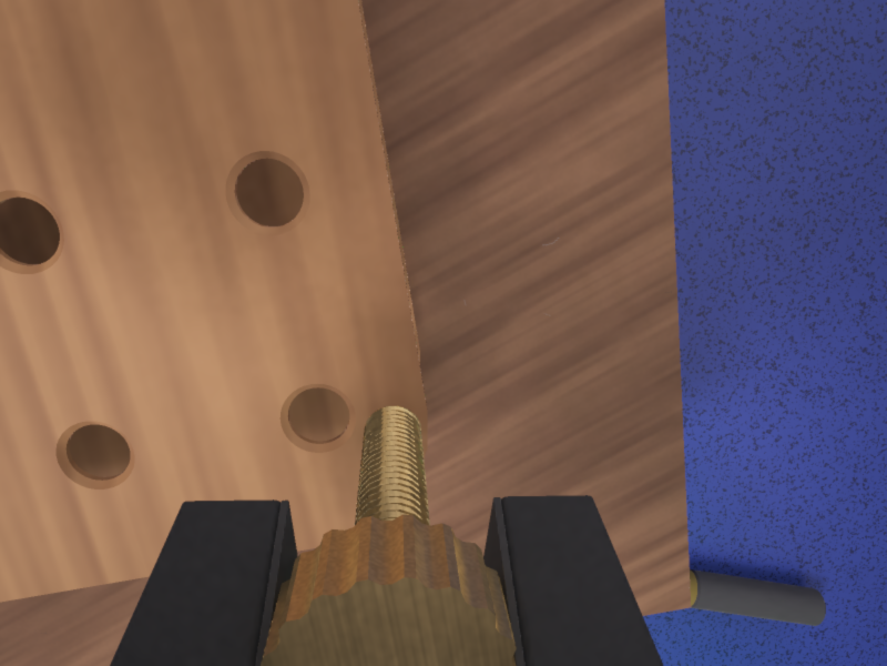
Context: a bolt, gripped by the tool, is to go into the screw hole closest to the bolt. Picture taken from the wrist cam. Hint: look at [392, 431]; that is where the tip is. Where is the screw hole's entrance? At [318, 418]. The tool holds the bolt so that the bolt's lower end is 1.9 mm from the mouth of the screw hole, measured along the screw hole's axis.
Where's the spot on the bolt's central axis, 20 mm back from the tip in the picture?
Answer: [392, 510]

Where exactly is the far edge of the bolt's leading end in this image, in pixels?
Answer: [388, 456]

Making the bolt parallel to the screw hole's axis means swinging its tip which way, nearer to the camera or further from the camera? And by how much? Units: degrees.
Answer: 0.0 degrees

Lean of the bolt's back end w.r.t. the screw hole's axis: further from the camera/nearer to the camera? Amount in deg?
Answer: 0.0 degrees

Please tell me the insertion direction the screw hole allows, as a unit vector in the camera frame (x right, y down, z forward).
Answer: [-0.07, -0.29, 0.96]

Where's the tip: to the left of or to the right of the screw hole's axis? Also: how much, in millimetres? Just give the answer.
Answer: 10.3 mm right

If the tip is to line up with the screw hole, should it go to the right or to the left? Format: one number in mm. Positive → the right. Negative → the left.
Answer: -10.3

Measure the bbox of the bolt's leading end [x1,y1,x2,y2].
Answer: [364, 405, 420, 456]

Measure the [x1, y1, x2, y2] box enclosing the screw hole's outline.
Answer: [287, 390, 349, 446]

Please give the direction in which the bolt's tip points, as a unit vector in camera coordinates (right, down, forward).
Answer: [-0.07, -0.29, 0.96]

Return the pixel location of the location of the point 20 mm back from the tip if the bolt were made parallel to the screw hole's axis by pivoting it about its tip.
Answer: [392, 510]

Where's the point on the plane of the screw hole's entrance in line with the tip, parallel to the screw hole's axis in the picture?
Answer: [392, 425]

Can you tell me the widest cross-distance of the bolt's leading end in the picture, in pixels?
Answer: 56

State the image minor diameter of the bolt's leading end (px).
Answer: 51

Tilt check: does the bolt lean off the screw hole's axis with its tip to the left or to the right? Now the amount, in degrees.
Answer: 0.0 degrees

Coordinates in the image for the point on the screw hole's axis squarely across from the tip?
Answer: [316, 424]

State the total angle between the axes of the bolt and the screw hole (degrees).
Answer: 0.0
